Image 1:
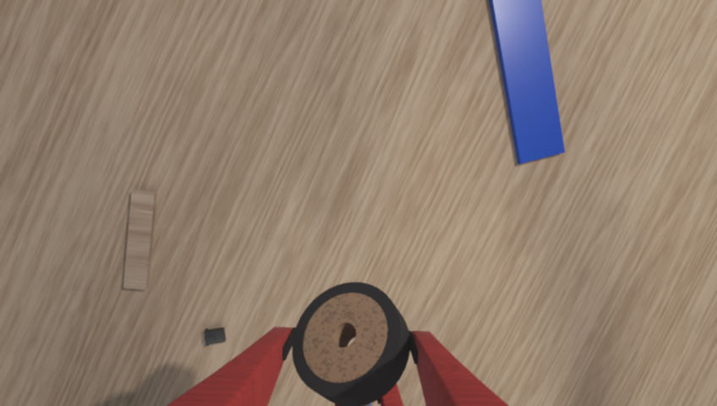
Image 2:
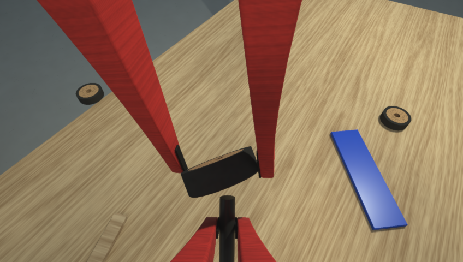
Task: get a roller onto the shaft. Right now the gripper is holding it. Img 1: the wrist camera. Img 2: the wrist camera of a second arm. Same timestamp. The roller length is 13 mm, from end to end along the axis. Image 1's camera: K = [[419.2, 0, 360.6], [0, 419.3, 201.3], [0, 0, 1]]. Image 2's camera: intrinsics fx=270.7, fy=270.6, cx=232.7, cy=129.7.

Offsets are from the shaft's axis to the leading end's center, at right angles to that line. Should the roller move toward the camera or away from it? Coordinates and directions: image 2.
toward

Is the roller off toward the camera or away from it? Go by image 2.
away

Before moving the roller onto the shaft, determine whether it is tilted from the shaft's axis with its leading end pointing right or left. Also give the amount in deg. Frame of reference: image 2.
21° right

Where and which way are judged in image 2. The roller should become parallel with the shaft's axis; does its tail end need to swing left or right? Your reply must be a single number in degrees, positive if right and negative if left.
21

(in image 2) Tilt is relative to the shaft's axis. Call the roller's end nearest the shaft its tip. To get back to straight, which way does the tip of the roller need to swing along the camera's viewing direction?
Away from the camera

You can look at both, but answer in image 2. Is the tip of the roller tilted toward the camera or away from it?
toward

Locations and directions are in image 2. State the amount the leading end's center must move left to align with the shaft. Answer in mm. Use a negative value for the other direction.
-1.4

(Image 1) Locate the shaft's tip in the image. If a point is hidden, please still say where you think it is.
(362, 361)

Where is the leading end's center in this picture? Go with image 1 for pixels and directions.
(357, 348)

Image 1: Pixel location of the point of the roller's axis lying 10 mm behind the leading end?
(347, 337)

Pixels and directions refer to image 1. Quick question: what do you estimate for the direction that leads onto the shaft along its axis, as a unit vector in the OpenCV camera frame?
[-0.02, 0.65, 0.76]

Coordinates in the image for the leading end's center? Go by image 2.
(224, 182)

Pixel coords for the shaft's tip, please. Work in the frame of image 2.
(227, 197)

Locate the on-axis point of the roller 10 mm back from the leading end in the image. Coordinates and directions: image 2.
(218, 164)

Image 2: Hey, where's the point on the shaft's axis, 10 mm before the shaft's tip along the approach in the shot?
(227, 178)

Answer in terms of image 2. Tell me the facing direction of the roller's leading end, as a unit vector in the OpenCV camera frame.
[0.35, 0.93, -0.02]

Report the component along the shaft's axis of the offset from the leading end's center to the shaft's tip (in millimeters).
7.1

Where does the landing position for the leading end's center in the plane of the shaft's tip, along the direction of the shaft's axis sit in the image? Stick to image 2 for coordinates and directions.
(224, 195)

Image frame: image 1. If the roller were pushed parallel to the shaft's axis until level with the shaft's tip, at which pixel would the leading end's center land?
(357, 355)
